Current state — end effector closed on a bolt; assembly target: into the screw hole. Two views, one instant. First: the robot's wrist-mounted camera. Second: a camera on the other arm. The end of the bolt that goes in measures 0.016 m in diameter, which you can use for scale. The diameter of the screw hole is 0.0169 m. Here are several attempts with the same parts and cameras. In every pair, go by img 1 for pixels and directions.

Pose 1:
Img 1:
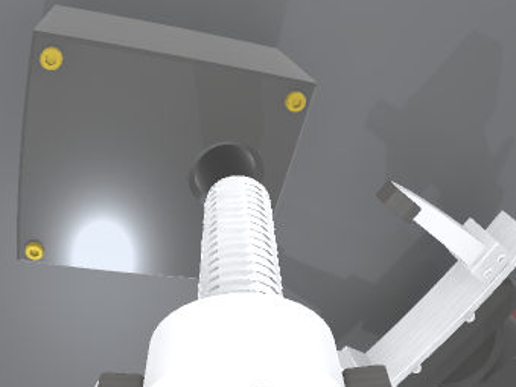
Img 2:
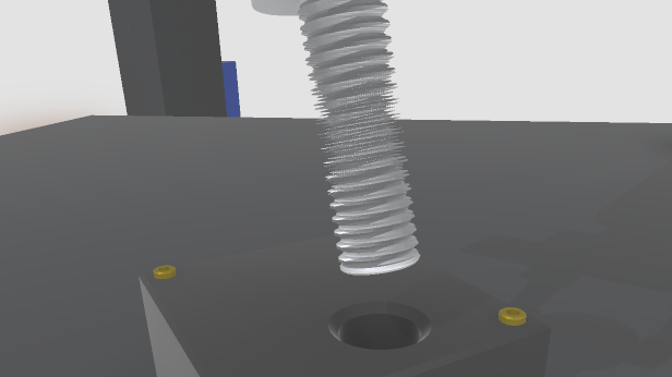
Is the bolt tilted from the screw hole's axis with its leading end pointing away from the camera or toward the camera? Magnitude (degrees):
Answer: Away, 4.5°
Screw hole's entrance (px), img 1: (226, 176)
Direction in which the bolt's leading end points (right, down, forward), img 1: [-0.05, -0.39, 0.92]
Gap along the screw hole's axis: 12.9 mm

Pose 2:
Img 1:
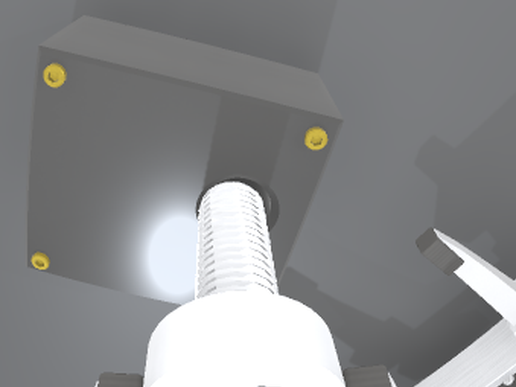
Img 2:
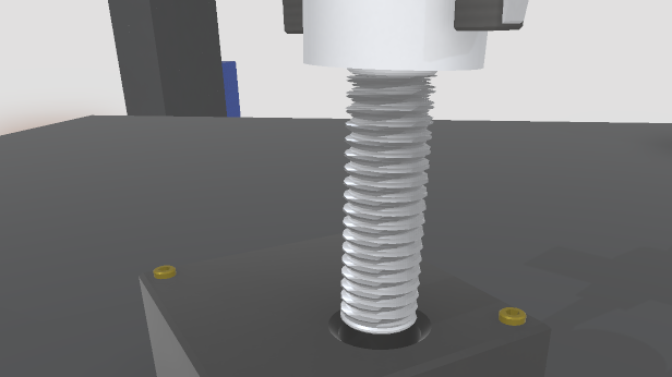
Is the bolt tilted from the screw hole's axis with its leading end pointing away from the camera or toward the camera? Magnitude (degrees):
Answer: Away, 1.9°
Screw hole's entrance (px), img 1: (237, 211)
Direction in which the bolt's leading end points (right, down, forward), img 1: [-0.08, -0.36, 0.93]
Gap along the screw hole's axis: 0.5 mm

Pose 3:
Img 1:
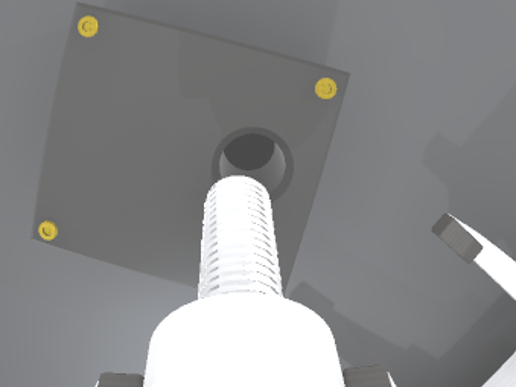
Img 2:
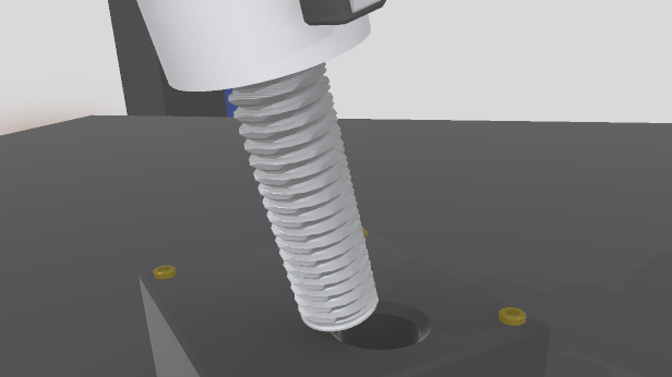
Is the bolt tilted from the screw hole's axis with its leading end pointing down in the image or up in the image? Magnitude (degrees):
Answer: Up, 15.9°
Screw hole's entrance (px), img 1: (252, 167)
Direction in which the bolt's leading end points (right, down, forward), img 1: [-0.05, -0.39, 0.92]
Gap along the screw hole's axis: 5.1 mm

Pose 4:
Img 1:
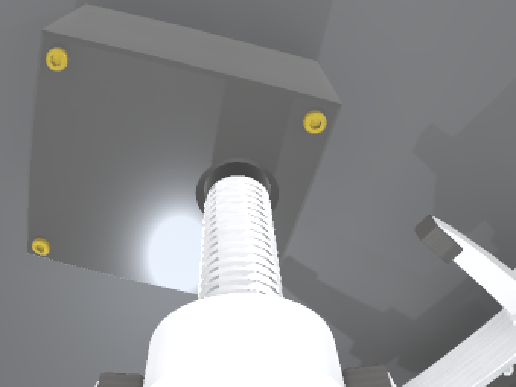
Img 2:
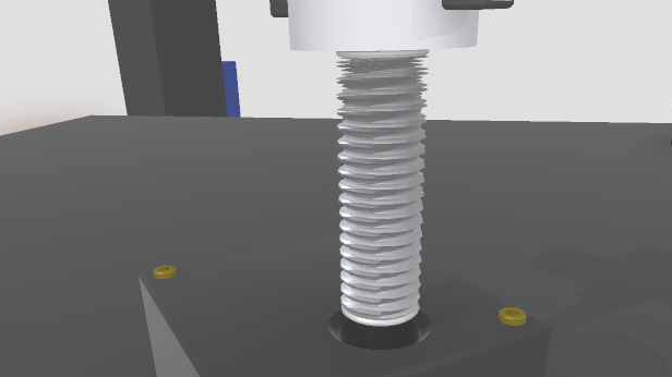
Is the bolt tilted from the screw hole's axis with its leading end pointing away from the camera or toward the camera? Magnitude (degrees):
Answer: 0.0°
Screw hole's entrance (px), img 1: (237, 195)
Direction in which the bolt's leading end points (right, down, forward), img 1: [-0.05, -0.39, 0.92]
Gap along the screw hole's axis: 3.2 mm
